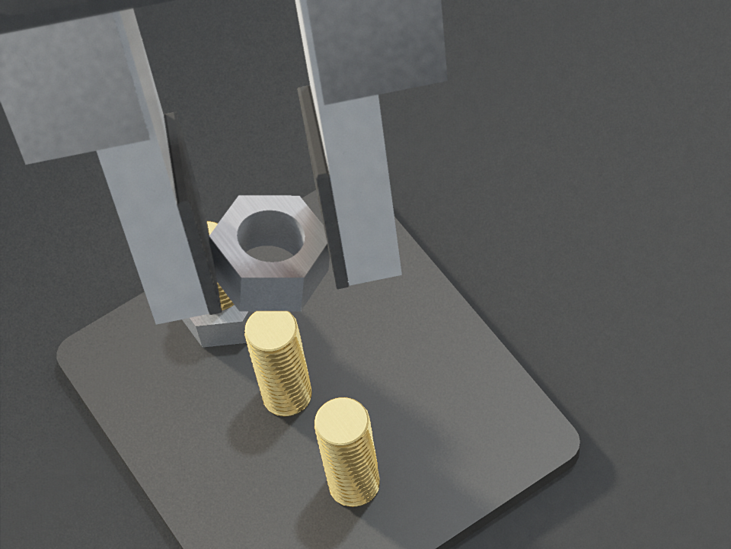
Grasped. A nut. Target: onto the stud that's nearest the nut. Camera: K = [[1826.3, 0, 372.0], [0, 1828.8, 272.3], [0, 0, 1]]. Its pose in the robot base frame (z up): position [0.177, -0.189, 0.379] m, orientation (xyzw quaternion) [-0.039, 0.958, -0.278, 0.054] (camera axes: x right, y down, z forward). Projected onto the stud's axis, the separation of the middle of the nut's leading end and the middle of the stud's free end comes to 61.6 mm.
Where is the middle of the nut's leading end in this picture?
(268,271)
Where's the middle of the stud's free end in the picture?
(341,420)
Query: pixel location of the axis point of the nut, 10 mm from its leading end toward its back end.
(270,236)
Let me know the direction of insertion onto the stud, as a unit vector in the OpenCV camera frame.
[0.08, 0.54, 0.84]
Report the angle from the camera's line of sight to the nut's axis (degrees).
39
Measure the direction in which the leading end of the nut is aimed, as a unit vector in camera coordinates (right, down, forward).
[-0.09, 0.63, 0.77]
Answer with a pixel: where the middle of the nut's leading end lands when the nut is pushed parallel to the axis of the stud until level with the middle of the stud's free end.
(305,427)
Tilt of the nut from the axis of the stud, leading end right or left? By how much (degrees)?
11° left
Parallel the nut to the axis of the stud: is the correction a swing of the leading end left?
no
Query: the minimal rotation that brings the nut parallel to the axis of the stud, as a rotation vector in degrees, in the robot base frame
[-7, 9, 0]
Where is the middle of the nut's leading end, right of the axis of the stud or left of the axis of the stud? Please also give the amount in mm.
7.7 mm left
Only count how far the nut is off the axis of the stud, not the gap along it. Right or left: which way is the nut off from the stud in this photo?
It's off to the left.
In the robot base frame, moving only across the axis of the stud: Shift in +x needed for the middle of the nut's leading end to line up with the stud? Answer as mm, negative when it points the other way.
-7.4
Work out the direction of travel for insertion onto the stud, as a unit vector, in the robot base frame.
[0.00, 0.00, -1.00]
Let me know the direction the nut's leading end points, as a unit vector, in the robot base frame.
[0.16, 0.13, -0.98]
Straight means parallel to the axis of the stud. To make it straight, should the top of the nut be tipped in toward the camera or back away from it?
It should be tipped 4 degrees in toward the camera.
